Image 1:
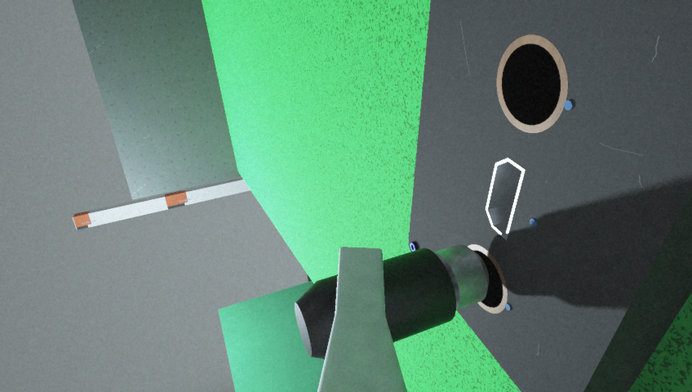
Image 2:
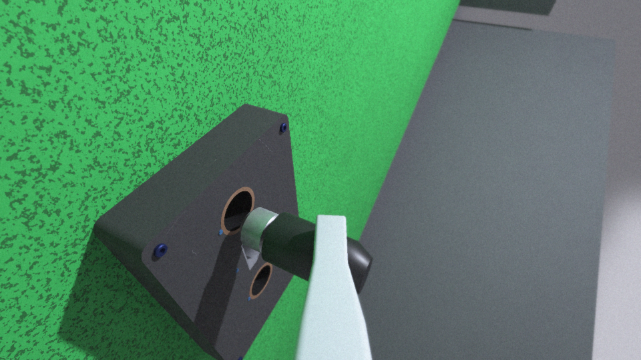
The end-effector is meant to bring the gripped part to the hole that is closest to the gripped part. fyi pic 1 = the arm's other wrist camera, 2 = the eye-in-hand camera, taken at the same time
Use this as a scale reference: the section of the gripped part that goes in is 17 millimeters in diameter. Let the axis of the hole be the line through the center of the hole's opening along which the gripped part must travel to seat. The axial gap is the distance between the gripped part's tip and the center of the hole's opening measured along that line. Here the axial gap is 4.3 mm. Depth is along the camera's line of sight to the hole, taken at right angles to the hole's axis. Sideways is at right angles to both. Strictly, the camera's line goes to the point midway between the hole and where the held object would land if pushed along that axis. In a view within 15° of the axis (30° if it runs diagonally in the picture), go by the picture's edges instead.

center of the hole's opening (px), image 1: [483, 278]
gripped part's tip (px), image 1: [475, 270]
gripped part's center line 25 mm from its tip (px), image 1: [399, 296]
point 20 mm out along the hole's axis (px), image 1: [425, 298]
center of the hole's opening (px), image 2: [238, 211]
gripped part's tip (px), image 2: [248, 224]
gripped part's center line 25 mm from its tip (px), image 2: [300, 246]
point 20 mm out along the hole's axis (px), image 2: [279, 228]
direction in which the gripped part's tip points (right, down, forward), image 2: [-0.89, -0.31, 0.33]
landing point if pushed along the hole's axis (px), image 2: [240, 220]
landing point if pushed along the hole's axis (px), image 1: [487, 266]
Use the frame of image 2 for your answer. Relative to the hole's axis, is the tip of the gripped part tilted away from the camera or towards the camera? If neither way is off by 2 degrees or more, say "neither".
neither
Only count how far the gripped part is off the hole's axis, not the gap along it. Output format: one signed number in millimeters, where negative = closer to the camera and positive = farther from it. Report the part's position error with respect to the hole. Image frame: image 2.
4.7
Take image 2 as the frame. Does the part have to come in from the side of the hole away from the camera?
Yes
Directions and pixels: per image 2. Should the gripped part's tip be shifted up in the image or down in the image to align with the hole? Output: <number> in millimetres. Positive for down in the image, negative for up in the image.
-3.3
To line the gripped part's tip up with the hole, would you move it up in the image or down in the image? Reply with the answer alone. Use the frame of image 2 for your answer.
up
